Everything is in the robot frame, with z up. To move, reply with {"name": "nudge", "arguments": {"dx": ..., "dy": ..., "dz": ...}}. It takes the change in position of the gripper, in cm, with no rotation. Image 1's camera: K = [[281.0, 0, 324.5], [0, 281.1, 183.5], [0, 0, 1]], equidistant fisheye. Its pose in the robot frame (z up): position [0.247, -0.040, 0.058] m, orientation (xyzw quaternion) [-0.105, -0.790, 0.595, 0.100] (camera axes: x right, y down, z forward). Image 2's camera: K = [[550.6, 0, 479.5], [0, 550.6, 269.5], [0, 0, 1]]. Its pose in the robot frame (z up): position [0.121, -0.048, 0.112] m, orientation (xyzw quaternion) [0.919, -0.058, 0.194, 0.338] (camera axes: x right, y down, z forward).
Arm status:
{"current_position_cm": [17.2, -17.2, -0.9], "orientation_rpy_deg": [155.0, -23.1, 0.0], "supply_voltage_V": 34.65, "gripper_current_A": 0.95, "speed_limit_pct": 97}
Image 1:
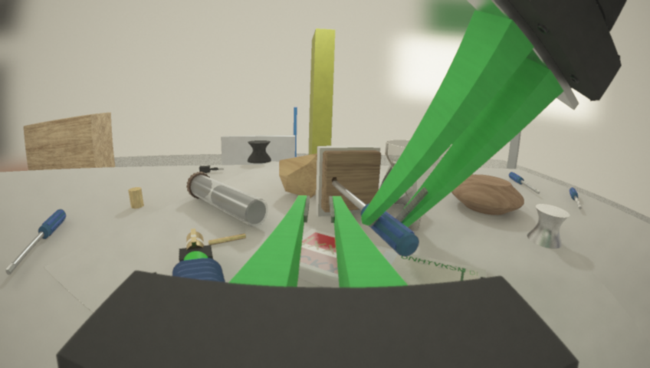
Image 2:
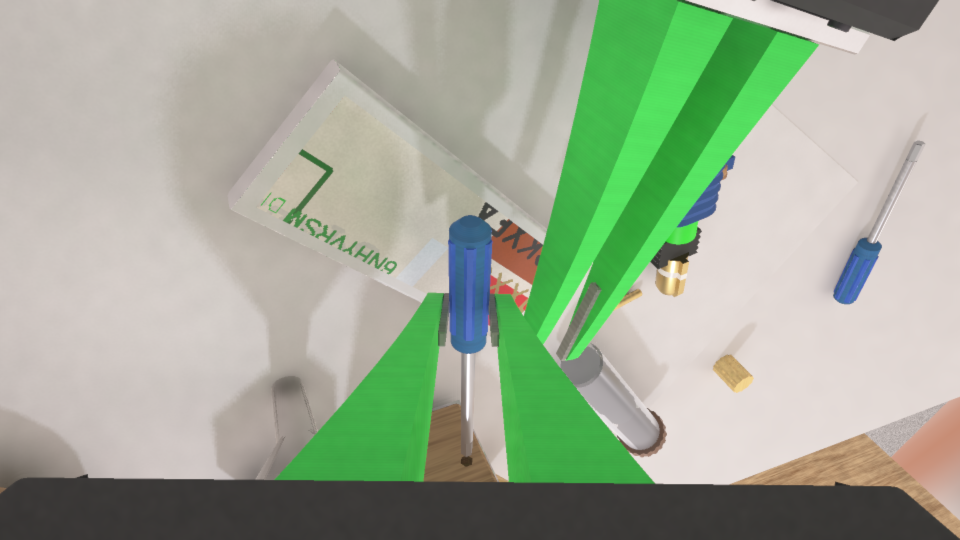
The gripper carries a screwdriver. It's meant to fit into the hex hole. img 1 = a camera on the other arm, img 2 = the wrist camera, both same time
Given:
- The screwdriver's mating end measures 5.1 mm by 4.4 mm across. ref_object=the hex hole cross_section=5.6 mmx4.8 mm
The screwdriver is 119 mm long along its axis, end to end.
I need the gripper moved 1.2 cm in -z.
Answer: {"name": "nudge", "arguments": {"dx": 0.0, "dy": 0.0, "dz": -1.2}}
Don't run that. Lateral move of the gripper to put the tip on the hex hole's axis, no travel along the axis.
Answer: {"name": "nudge", "arguments": {"dx": -0.1, "dy": 0.0, "dz": 0.2}}
